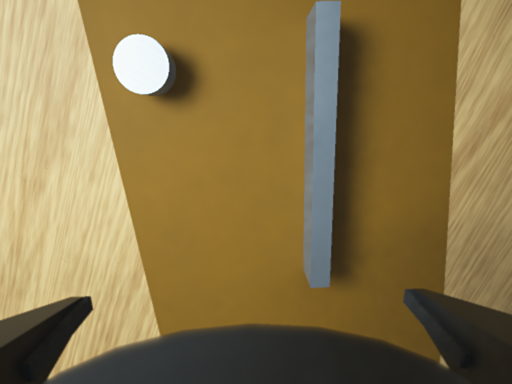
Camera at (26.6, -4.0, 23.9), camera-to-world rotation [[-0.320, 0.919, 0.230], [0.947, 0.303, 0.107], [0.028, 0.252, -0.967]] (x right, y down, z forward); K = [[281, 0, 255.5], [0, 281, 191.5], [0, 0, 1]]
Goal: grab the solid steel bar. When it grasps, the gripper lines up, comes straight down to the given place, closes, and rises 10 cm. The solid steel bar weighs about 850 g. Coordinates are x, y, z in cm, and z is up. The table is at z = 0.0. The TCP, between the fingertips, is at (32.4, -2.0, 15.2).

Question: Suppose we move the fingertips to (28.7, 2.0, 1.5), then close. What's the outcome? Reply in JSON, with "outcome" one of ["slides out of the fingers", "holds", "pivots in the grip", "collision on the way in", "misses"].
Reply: {"outcome": "holds"}

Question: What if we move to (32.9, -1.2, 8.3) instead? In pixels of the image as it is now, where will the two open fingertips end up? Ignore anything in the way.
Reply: (166, 239) and (349, 236)

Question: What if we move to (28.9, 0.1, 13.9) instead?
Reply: (183, 215) and (472, 211)
